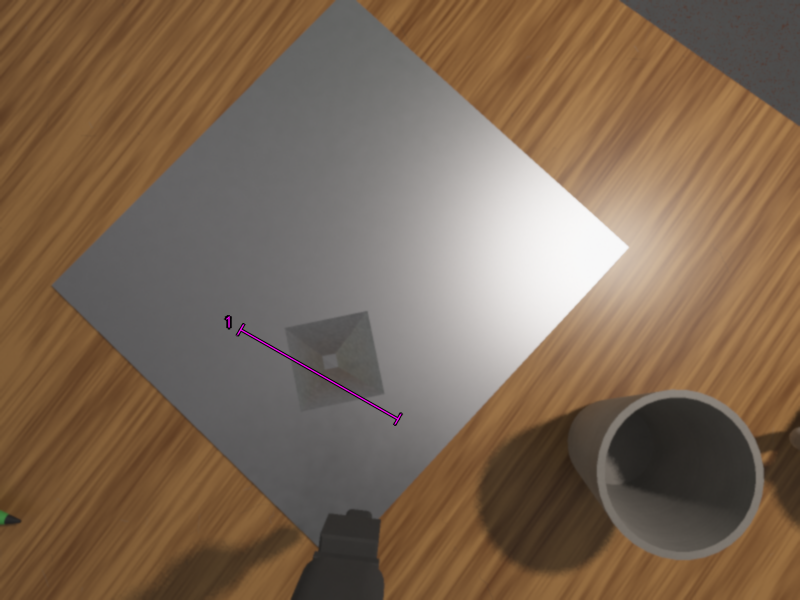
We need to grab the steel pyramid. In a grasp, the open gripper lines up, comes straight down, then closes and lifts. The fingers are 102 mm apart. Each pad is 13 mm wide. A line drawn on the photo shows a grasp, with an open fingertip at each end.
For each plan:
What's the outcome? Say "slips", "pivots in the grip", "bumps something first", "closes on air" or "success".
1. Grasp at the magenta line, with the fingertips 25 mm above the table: closes on air
